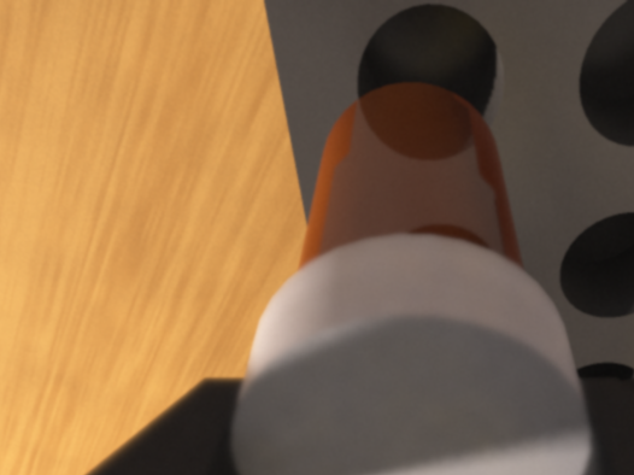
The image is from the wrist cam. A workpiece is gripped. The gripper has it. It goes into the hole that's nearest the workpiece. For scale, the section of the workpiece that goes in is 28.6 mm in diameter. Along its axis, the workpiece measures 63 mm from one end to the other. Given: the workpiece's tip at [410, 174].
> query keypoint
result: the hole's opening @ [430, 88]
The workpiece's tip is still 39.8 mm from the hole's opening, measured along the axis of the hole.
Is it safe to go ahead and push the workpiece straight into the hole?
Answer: Not yet. Move the workpiece 4.0 mm to the right. Then guide it straight in.
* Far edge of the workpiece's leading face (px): [413, 246]
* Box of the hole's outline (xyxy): [357, 4, 503, 160]
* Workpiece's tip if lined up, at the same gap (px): [435, 175]
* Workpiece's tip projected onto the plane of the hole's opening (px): [410, 87]
